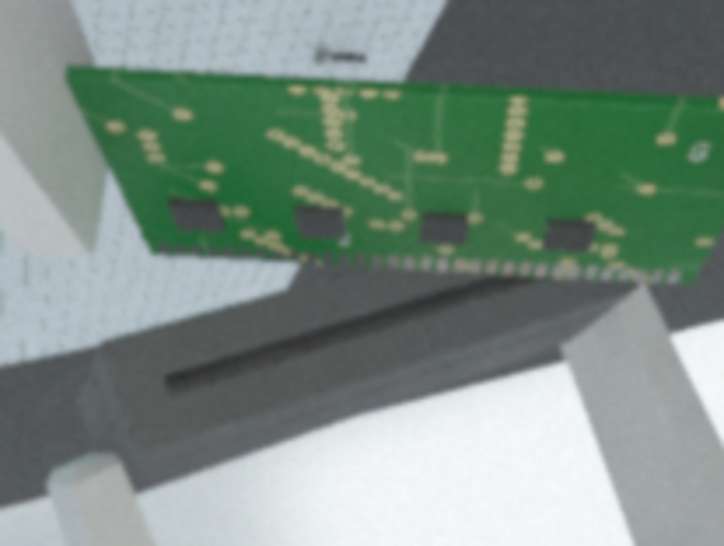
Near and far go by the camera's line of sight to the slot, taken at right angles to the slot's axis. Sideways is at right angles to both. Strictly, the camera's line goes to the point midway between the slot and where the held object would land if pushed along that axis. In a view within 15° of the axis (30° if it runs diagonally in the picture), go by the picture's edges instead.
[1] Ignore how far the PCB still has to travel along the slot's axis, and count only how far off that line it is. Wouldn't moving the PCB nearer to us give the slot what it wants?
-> No
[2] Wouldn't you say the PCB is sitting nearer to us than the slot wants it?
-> Yes
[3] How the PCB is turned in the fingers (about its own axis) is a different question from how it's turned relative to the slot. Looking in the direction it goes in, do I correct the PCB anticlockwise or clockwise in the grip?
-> anticlockwise
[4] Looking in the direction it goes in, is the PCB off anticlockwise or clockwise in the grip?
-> clockwise
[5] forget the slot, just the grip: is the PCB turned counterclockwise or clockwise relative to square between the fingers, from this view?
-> clockwise
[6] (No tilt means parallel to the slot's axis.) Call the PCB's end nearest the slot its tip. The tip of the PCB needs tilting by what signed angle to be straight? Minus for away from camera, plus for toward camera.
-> +15°
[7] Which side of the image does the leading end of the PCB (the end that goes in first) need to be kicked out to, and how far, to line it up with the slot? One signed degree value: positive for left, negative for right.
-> 15°
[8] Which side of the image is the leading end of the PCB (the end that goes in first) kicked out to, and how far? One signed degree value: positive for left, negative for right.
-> -15°
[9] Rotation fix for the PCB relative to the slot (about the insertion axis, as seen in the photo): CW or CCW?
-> CCW
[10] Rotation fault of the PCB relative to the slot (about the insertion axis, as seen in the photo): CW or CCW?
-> CW
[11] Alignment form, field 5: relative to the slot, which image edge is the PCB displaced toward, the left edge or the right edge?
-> Left edge
